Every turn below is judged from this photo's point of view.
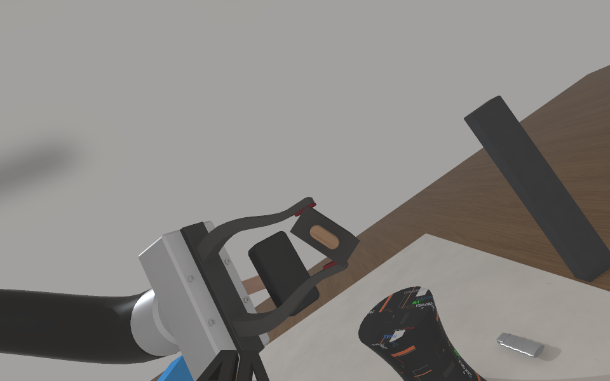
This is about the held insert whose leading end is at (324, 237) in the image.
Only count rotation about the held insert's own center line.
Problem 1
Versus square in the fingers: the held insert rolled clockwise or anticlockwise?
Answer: anticlockwise
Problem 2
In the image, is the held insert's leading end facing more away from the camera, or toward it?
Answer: toward
